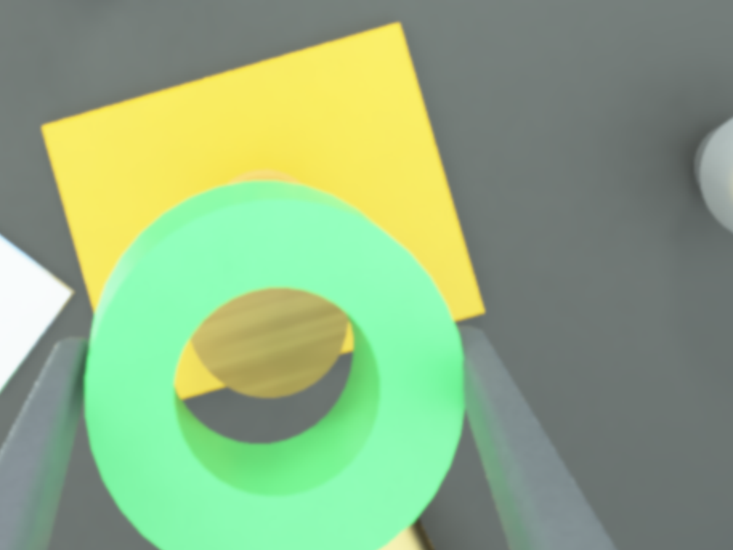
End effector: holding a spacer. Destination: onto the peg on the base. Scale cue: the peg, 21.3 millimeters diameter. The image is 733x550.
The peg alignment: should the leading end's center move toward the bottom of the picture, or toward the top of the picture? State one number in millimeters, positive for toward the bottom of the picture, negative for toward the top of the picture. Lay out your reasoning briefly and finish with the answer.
Leading end at x=261, y=350, peg at x=267, y=316
Gap along the axis ≈ 12.1 mm
Pushed straight on, it lands at x=261, y=324
Its miss has a component of 8.4 px toward the bottom of the picture
Scale that way ≈ 7.65 px/mm
Offset = 8.4 / 7.65 = 1.1 mm
Final answer: -1.1
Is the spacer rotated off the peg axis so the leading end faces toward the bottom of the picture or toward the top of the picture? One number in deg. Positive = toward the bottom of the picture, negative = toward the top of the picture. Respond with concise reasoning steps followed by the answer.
Leading end at x=261, y=350
10 mm back along its center line: x=271, y=376
If it were straight, that would be at x=262, y=376
The difference has a component of 0.5 px toward the top of the picture
At about 8.94 px/mm, that's 0.5 / 8.94 = 0.1 mm
Its rear end leans asin(0.1 / 10) = 1° that way, so its leading end points toward the bottom of the picture
Final answer: 1
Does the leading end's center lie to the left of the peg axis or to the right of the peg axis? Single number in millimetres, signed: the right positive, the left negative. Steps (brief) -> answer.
Leading end at x=261, y=350, peg at x=267, y=316
Gap along the axis ≈ 12.1 mm
Pushed straight on, it lands at x=261, y=324
Its miss has a component of 5.9 px to the left
Scale that way ≈ 7.62 px/mm
Offset = 5.9 / 7.62 = 0.8 mm
Final answer: -0.8
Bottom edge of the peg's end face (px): x=267, y=397
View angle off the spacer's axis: 17 degrees
